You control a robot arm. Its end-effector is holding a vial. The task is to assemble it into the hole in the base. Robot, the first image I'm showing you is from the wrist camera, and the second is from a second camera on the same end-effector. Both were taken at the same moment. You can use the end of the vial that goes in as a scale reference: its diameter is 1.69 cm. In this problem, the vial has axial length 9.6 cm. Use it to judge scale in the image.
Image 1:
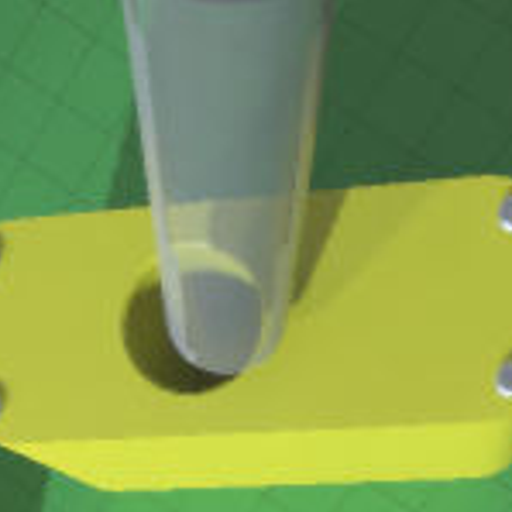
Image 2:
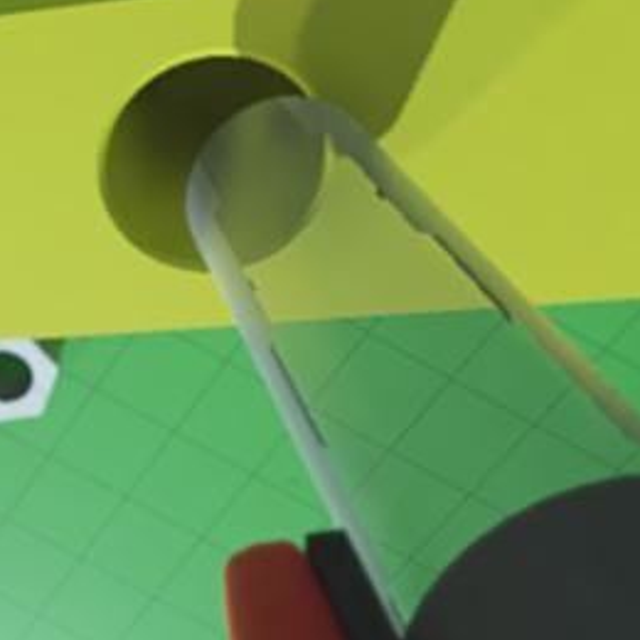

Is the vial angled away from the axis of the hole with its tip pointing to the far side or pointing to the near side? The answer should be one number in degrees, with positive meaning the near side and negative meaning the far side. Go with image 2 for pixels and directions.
-6

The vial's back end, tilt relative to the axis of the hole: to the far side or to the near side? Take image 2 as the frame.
near side

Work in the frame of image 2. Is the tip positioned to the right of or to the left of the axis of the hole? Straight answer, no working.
right

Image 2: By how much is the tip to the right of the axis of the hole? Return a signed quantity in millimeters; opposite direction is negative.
6.1

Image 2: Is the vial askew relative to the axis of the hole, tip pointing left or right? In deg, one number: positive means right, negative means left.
-11

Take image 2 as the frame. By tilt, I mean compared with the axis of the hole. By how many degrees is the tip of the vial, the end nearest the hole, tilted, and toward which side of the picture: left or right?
11° to the left
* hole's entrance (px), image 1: (192, 318)
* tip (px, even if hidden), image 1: (227, 315)
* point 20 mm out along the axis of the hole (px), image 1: (156, 273)
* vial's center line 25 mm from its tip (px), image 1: (227, 235)
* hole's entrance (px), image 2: (212, 165)
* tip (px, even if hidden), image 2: (278, 188)
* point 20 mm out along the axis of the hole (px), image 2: (202, 253)
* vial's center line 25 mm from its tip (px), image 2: (341, 277)
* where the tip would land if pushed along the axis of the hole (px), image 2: (279, 171)
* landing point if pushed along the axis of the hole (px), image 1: (233, 324)
